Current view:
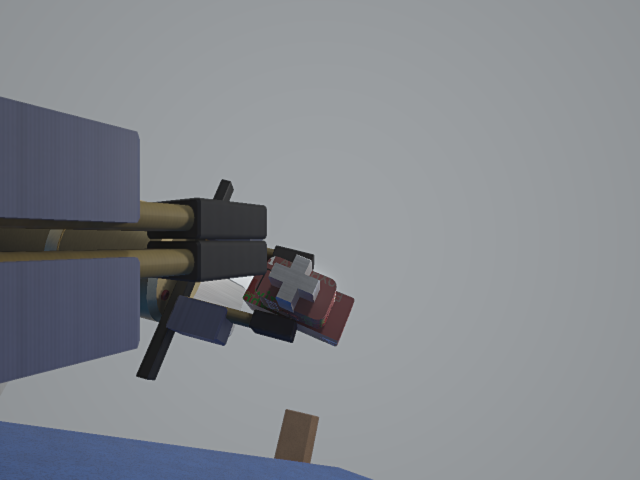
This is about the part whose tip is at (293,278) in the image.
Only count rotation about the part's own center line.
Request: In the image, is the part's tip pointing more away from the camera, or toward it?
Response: toward
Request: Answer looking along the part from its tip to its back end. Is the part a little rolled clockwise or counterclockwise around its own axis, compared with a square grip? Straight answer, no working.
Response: clockwise
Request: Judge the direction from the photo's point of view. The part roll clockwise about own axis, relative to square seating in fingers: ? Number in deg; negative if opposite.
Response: 8.9
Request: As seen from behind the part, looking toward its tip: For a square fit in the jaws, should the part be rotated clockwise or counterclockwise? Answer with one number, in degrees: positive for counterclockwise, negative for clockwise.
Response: -8.9
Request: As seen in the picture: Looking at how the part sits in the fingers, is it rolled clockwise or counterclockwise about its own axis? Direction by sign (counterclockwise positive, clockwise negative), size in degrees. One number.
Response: -8.9
